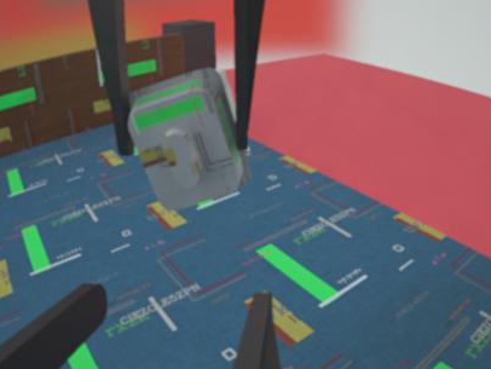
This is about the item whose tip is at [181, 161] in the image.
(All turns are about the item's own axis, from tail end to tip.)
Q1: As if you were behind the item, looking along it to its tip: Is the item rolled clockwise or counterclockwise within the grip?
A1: Clockwise
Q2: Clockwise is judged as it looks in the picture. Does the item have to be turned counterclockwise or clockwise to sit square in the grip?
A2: Clockwise
